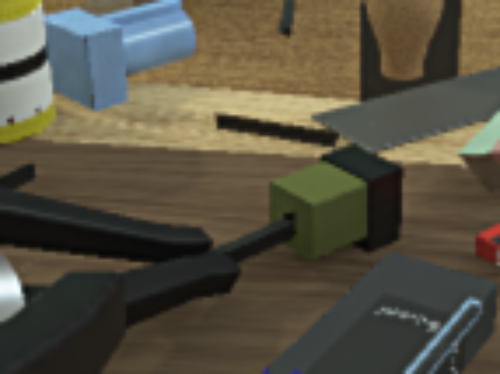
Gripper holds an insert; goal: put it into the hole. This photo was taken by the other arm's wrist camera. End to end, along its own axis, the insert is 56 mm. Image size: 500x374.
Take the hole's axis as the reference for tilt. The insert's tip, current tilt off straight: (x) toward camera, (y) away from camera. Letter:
x
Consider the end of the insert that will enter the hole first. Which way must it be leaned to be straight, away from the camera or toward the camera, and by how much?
Away from the camera, 8.7°
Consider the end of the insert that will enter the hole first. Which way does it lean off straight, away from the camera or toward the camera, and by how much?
Toward the camera, 8.7°
